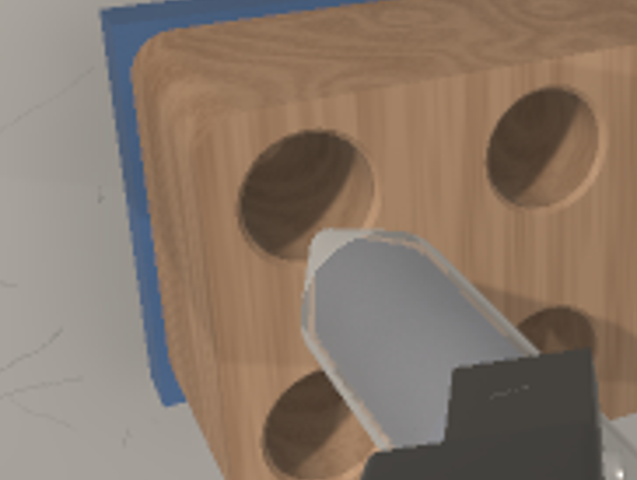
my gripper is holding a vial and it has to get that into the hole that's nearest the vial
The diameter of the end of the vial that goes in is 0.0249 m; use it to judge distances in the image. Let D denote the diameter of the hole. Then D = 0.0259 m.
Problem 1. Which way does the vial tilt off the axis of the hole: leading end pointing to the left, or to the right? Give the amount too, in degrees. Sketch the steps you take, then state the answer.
Leading end at (327,245)
30 mm back along its center line: (396,326)
If it were straight, that would be at (393,322)
The difference has a component of 2.9 px to the right
At about 6.37 px/mm, that's 2.9 / 6.37 = 0.5 mm
Its rear end leans asin(0.5 / 30) = 1° that way, so its leading end points to the left
Final answer: left, 1°
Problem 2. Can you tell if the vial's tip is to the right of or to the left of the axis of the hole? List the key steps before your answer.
Leading end at (327,245), hole at (311,200)
Gap along the axis ≈ 22.0 mm
Pushed straight in, it lands at (288,198)
Its miss has a component of 22.9 px to the left
Scale that way ≈ 5.28 px/mm
Offset = 22.9 / 5.28 = 4.3 mm
Final answer: left
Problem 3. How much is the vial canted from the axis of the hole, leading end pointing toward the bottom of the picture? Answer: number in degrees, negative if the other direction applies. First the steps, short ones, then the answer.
Leading end at (327,245)
30 mm back along its center line: (396,326)
If it were straight, that would be at (393,322)
The difference has a component of 3.9 px toward the bottom of the picture
At about 5.83 px/mm, that's 3.9 / 5.83 = 0.7 mm
Its rear end leans asin(0.7 / 30) = 1° that way, so its leading end points toward the top of the picture
Final answer: -1
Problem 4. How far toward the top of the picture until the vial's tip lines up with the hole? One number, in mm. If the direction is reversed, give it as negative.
-1.2
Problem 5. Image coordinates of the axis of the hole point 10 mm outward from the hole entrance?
(329,220)
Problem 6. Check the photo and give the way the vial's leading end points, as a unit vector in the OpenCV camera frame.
[-0.48, -0.33, 0.81]
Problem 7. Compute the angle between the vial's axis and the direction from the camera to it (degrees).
32°
